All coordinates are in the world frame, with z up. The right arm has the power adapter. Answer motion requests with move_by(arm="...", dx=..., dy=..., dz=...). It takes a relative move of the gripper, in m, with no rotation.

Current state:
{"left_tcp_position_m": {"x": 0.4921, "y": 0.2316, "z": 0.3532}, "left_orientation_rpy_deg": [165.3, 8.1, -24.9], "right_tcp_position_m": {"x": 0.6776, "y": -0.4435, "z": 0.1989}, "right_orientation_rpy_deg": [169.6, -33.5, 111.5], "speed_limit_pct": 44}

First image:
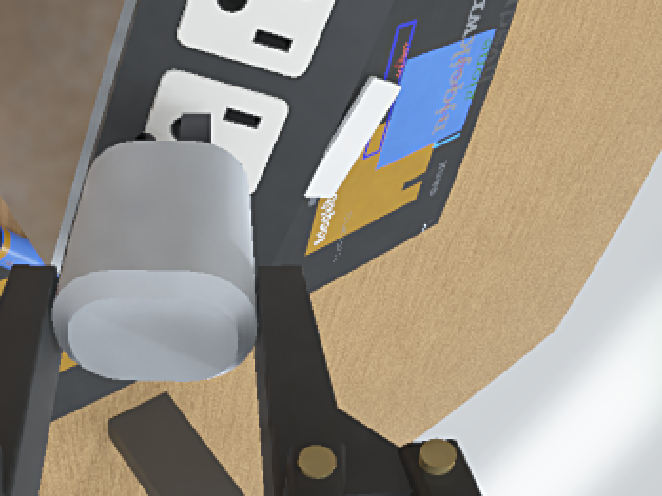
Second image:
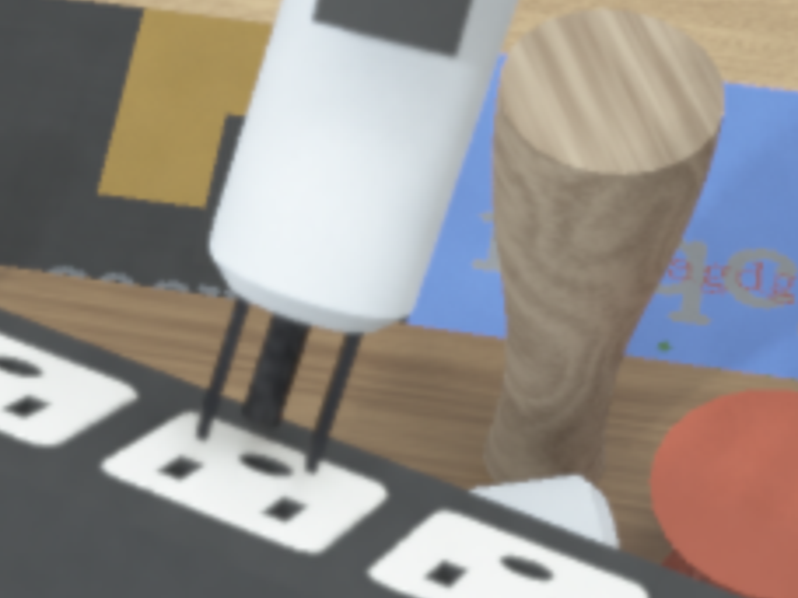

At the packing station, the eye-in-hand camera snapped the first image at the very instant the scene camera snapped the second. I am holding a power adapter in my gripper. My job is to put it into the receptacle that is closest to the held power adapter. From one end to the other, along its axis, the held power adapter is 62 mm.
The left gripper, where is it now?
{"x": 0.4921, "y": 0.2316, "z": 0.3532}
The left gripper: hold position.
move_by(arm="left", dx=0.0000, dy=0.0000, dz=0.0000)
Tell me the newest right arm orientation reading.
[169.6, -33.5, 111.5]
